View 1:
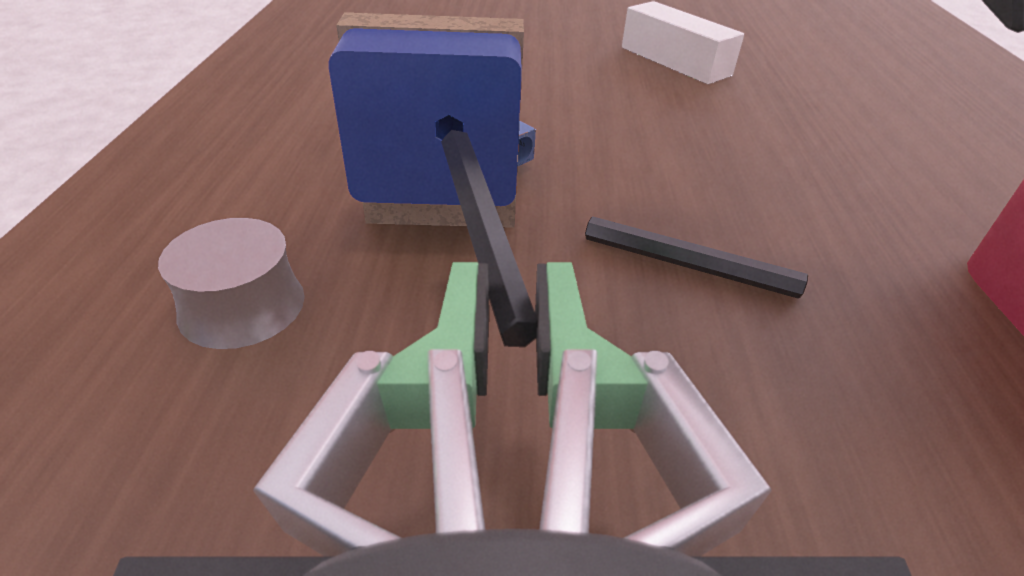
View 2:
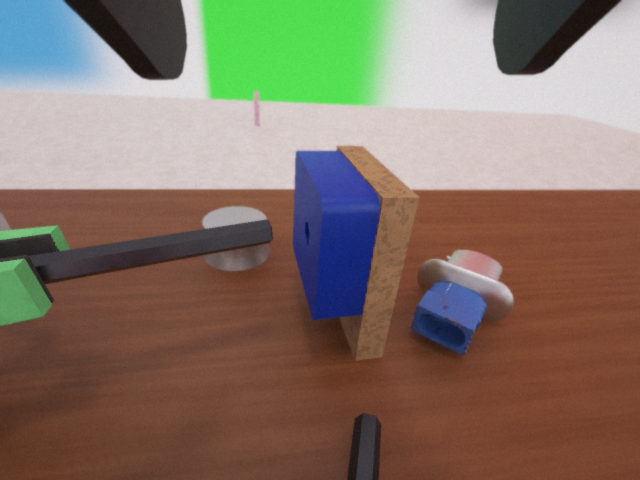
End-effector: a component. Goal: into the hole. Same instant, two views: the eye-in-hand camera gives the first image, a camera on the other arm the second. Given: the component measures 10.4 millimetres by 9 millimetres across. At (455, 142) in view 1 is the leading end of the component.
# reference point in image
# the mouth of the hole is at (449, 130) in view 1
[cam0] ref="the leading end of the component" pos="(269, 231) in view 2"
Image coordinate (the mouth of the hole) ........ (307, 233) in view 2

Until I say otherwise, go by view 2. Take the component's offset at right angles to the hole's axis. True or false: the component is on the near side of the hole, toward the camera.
True

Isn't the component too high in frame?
Yes

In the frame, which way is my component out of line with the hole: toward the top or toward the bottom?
top

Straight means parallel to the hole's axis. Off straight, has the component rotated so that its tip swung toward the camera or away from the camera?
Away from the camera

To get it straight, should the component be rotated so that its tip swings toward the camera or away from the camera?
Toward the camera

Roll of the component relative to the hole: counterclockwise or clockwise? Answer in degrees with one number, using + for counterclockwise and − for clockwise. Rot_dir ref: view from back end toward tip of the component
14

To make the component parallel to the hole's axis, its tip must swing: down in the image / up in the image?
Down

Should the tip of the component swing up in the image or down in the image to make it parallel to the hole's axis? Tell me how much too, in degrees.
Down, 7°
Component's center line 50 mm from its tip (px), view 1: (486, 231)
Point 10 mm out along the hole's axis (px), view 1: (447, 143)
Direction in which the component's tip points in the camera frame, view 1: [-0.23, -0.65, 0.72]
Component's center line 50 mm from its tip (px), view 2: (135, 253)
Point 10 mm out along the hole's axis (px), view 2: (284, 234)
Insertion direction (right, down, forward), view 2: [0.98, -0.05, 0.21]
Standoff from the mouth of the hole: 16.7 mm
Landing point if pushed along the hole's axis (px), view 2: (308, 229)
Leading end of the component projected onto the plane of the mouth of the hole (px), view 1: (459, 120)

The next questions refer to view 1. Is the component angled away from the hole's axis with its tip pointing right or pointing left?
Left

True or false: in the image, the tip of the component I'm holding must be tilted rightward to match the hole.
True
